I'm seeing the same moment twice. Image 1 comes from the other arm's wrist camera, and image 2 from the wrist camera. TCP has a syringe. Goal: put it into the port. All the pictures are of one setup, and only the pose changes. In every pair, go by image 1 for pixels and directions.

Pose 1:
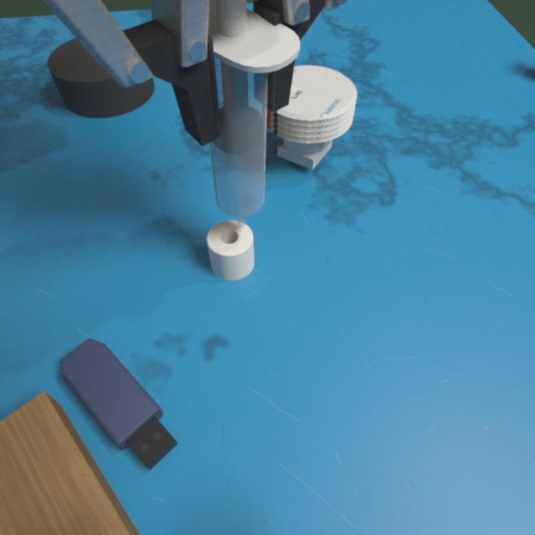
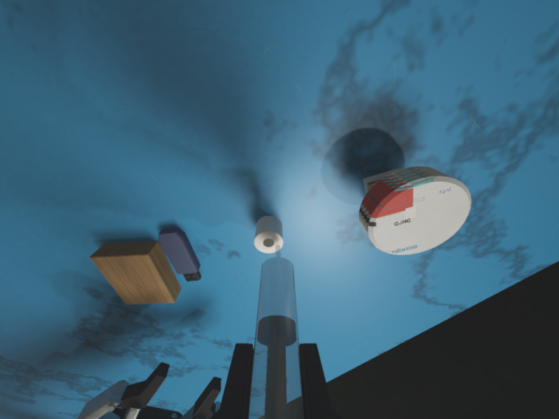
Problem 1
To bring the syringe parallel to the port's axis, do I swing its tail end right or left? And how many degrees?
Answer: Left, 1°
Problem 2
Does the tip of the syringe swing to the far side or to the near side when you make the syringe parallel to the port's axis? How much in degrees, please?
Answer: Near side, 4°
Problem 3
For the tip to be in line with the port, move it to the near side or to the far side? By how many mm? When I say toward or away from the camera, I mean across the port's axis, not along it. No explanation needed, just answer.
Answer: Near side, 3 mm
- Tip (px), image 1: x=241, y=225
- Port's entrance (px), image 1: x=229, y=236
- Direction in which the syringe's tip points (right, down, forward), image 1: [-0.02, 0.53, 0.85]

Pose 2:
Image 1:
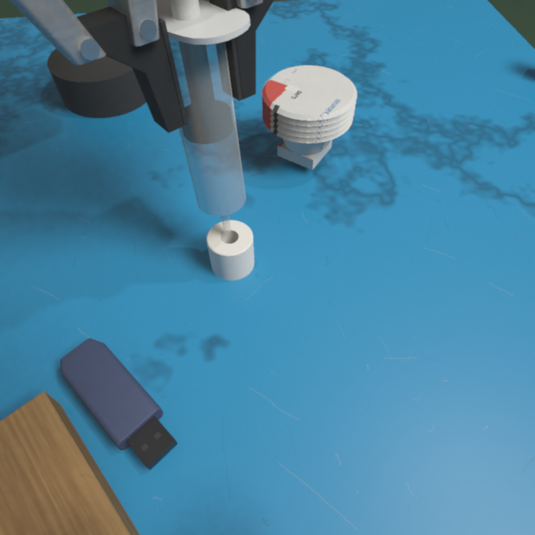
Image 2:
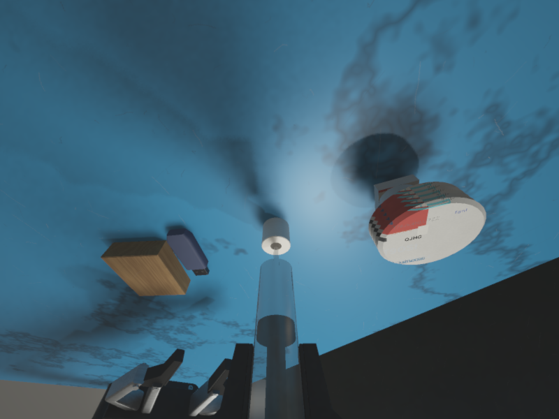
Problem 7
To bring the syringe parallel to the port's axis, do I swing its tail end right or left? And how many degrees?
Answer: Right, 3°
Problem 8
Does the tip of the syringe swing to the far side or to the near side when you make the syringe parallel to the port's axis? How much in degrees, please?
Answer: Far side, 5°
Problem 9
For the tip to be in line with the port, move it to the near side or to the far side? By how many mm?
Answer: Near side, 1 mm
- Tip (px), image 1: x=227, y=230
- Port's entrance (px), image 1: x=229, y=236
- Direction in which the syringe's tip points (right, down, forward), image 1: [0.06, 0.64, 0.76]

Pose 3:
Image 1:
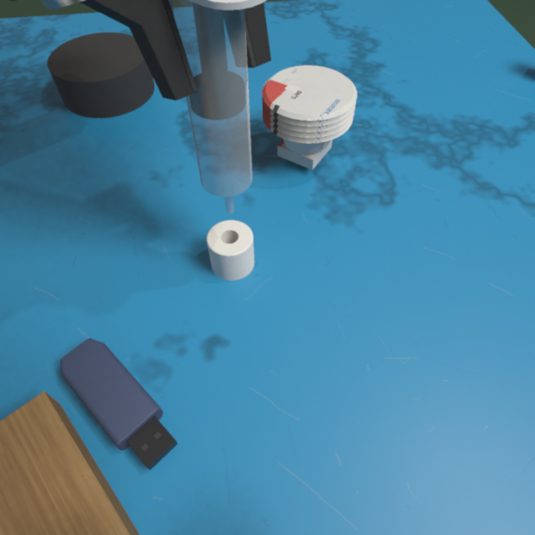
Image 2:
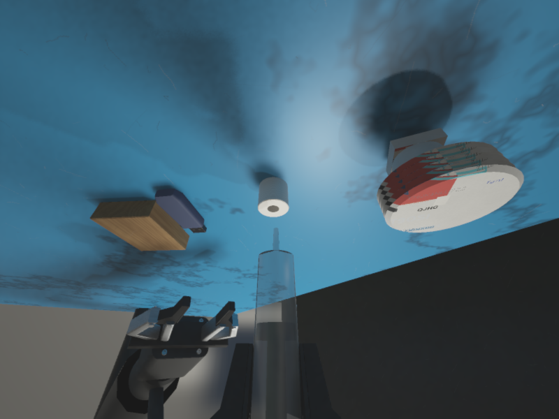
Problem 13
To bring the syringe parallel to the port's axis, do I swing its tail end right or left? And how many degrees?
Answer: 0°
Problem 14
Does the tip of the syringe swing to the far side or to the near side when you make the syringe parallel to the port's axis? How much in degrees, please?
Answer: 0°
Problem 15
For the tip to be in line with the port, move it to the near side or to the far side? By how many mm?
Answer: Near side, 1 mm
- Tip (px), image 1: x=230, y=210
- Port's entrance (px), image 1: x=229, y=236
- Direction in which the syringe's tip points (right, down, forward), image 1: [0.01, 0.59, 0.81]

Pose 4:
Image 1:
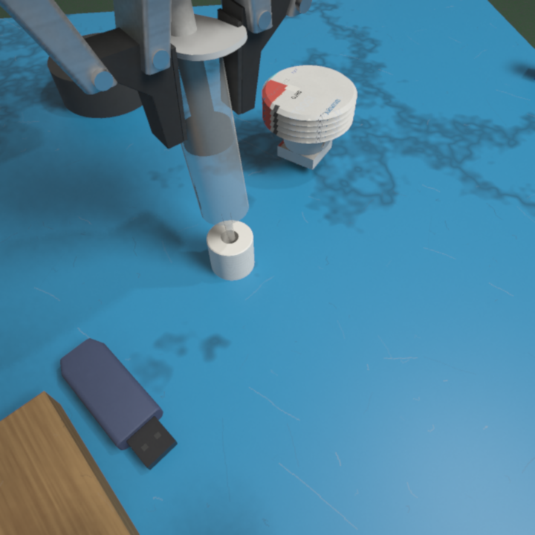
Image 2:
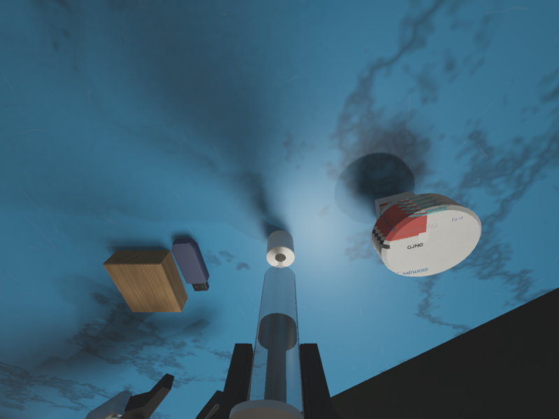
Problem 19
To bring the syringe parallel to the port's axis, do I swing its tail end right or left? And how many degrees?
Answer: Right, 5°
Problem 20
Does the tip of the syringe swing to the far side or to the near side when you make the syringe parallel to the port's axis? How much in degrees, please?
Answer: Far side, 4°
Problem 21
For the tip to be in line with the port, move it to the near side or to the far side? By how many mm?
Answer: Far side, 1 mm
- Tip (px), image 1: x=231, y=238
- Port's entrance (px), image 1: x=229, y=236
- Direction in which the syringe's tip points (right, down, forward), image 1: [0.10, 0.64, 0.77]

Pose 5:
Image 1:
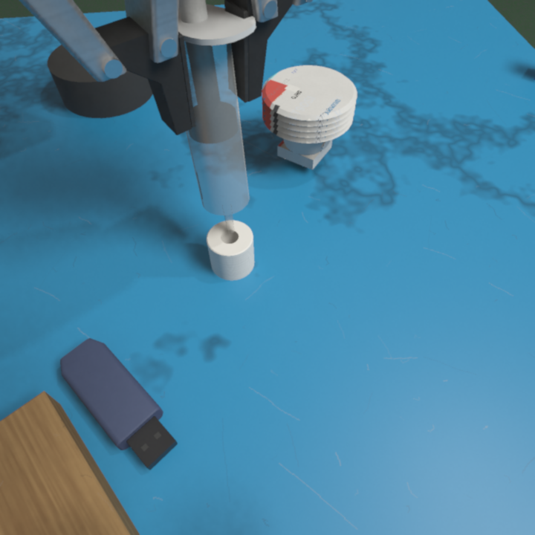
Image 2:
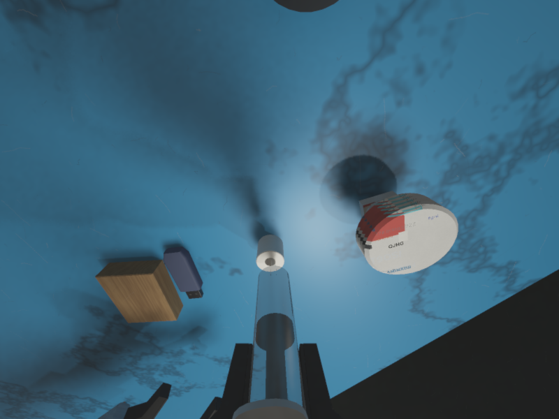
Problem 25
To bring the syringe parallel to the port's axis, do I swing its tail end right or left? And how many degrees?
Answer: Right, 2°
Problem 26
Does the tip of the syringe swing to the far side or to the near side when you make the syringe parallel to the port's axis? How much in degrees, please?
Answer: Far side, 6°
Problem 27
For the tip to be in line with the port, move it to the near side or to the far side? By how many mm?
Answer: Near side, 3 mm
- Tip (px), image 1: x=231, y=230
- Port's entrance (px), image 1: x=229, y=236
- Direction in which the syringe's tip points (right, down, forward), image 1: [0.06, 0.66, 0.75]

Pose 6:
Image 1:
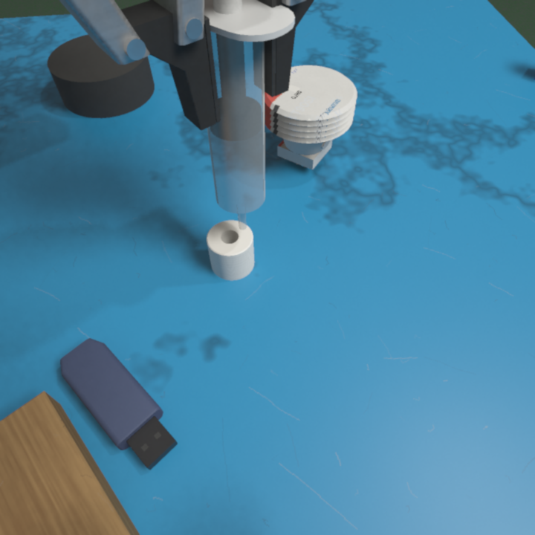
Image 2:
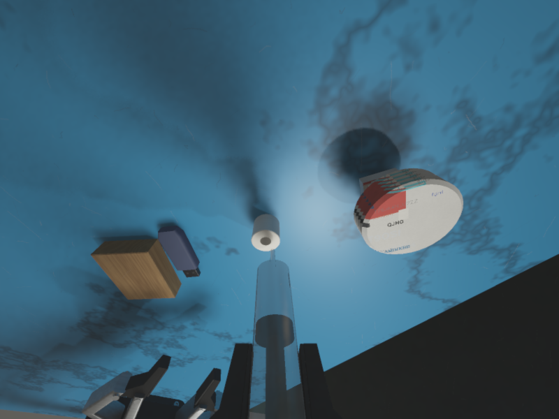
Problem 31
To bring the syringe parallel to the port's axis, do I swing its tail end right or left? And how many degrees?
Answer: Left, 1°
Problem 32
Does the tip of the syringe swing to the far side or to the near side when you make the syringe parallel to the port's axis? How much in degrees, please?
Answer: Far side, 3°
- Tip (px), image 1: x=242, y=227
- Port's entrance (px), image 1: x=229, y=236
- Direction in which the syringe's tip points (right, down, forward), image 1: [0.00, 0.63, 0.78]
